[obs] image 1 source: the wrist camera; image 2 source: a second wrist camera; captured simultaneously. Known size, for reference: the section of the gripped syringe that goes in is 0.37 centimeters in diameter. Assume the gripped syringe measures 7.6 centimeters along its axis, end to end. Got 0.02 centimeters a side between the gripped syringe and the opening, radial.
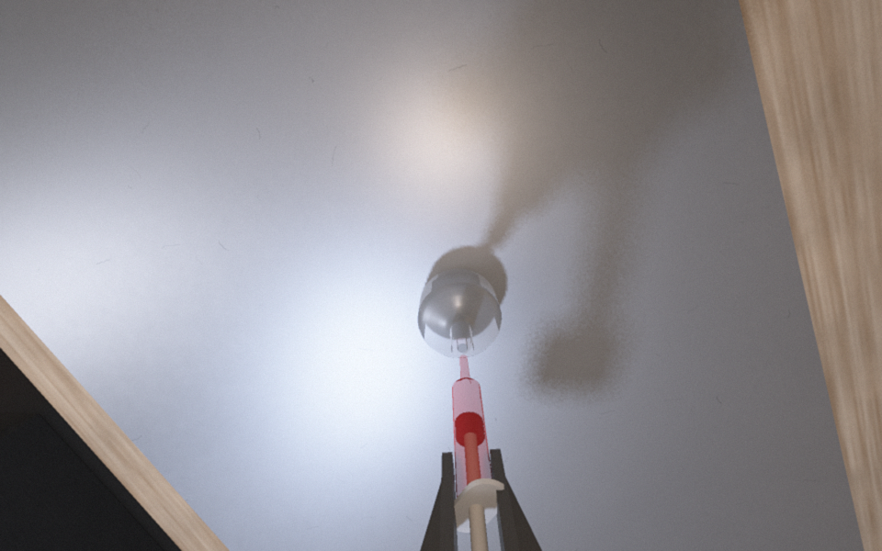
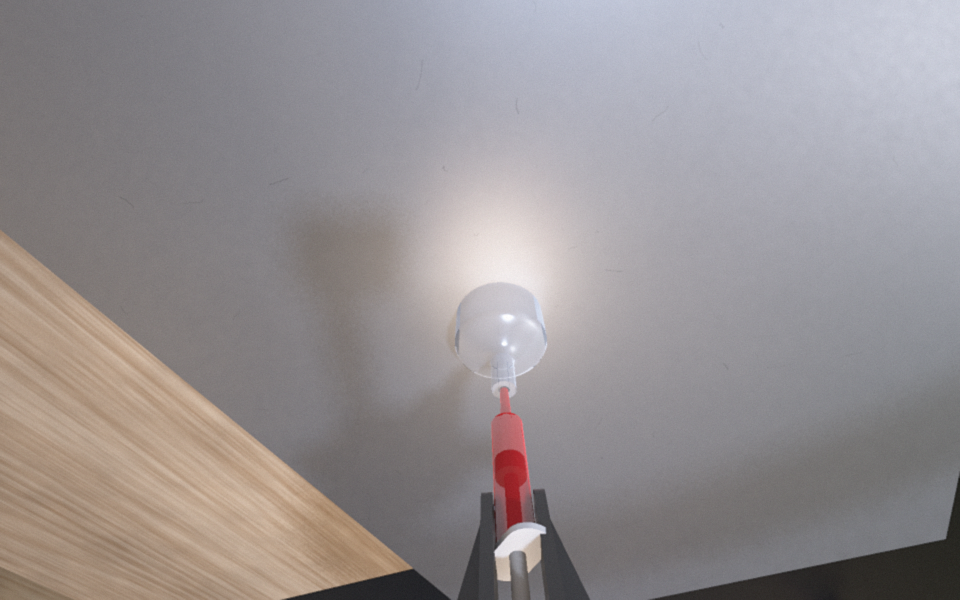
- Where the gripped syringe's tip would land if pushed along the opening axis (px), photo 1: (463, 354)
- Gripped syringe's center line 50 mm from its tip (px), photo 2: (514, 512)
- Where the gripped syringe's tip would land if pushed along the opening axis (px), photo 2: (503, 384)

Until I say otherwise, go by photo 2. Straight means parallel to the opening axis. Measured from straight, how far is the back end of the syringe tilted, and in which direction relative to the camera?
8°, toward the camera
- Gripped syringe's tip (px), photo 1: (463, 357)
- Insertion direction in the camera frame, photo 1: [0.00, -0.31, 0.95]
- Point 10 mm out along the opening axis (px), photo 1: (463, 361)
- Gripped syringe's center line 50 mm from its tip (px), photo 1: (473, 469)

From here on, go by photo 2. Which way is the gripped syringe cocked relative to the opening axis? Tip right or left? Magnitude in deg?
0 degrees
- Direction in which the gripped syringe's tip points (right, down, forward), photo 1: [0.00, -0.44, 0.90]
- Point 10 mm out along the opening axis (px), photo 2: (505, 411)
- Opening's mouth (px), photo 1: (462, 348)

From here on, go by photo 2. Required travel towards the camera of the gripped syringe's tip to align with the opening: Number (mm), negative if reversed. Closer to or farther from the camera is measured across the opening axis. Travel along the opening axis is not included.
-2.7

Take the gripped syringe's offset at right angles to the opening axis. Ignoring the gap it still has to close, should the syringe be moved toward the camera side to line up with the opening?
No
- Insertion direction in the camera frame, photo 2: [-0.01, -0.57, 0.82]
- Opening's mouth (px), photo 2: (504, 390)
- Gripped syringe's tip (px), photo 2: (503, 390)
